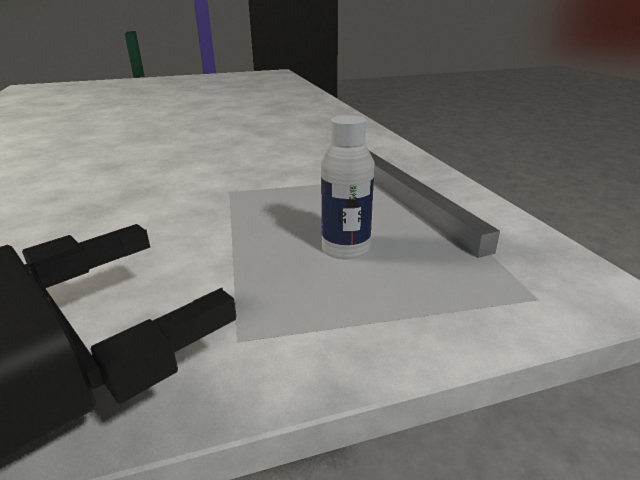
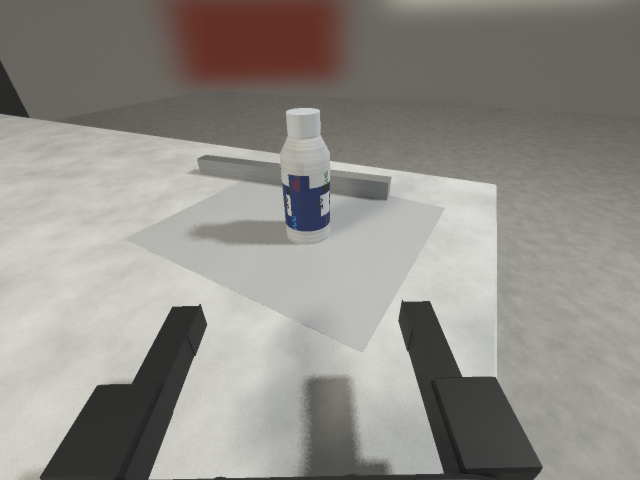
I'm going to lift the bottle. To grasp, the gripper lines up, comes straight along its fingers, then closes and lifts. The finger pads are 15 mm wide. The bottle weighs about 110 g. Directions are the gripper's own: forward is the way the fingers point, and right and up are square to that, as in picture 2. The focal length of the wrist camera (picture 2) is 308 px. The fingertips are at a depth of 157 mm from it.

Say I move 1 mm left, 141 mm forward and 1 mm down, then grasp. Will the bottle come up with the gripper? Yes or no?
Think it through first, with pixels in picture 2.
Open fingertips: (251, 196) and (362, 194)
Their height above the table: 50 mm
Way in: clear.
The fingers overlap it by 6 mm from their tips.
They meet a corner or a slope.
That's too steep for friction to hold.
Answer: No

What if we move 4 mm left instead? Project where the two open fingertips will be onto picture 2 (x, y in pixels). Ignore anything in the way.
(196, 314) and (391, 310)

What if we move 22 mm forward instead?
(215, 285) and (391, 282)
